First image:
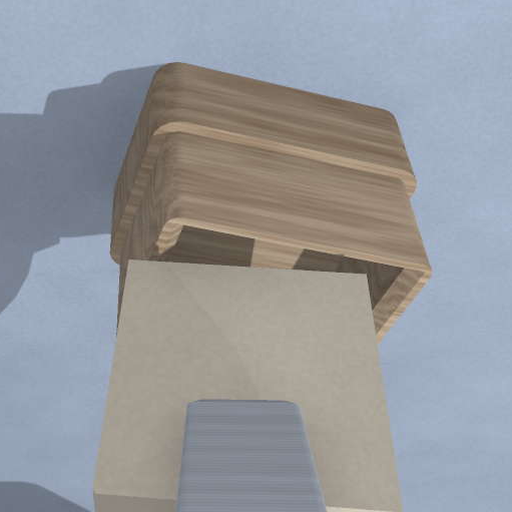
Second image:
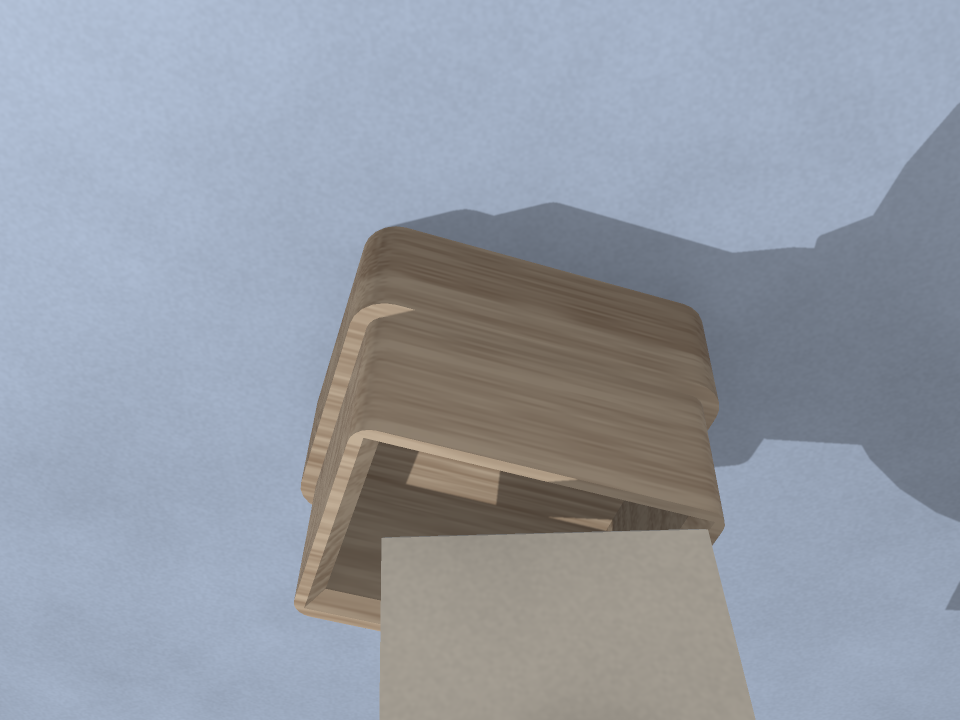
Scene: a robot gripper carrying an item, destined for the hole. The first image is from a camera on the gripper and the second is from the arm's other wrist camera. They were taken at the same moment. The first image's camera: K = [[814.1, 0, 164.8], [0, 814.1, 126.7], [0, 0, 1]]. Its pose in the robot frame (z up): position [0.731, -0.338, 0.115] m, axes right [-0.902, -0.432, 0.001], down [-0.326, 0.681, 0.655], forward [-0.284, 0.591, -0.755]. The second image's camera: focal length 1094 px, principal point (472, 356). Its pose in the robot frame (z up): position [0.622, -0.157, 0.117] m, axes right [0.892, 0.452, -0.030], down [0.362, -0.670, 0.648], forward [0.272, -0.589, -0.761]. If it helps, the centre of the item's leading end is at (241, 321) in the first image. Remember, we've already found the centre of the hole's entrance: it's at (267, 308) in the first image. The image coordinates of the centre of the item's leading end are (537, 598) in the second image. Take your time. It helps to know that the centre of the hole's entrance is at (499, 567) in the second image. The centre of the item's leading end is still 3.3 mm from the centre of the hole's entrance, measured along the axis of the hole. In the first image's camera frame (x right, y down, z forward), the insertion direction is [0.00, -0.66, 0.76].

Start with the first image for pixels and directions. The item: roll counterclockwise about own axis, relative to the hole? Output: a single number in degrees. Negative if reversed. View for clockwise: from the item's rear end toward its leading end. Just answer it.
16
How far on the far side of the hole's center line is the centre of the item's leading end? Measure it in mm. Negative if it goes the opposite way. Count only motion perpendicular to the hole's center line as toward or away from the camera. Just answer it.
-1.8
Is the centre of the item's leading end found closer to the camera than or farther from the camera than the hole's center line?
closer
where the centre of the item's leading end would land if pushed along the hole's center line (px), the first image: (239, 304)
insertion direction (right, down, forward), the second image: [0.03, -0.65, 0.76]
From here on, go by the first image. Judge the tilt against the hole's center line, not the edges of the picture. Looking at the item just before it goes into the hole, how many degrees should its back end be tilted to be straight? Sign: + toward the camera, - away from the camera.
-4°
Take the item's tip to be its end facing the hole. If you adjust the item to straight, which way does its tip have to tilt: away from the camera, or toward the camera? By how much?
Toward the camera, 4 degrees
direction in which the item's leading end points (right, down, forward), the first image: [0.08, -0.60, 0.79]
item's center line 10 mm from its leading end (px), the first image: (240, 375)
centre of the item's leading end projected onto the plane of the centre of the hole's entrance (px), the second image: (537, 575)
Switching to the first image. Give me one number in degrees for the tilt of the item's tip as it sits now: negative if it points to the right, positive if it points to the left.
-4°
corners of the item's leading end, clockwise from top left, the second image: (385, 537), (702, 528), (668, 650), (391, 659)
